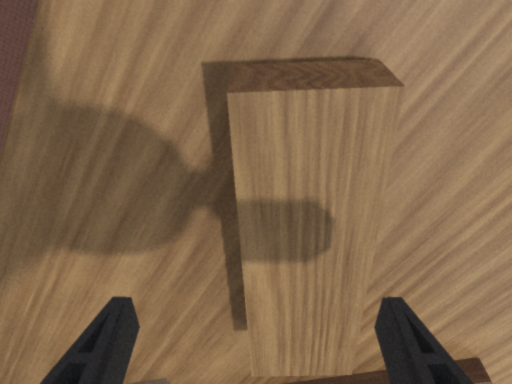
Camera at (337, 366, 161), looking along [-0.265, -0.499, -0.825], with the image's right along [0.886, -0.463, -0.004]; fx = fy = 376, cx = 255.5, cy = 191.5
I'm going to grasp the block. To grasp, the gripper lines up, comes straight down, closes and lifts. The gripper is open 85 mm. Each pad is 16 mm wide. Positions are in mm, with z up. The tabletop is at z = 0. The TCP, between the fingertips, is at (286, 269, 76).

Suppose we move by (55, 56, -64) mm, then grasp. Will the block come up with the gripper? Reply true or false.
false

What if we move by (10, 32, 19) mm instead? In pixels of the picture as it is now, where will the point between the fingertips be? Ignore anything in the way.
(233, 293)
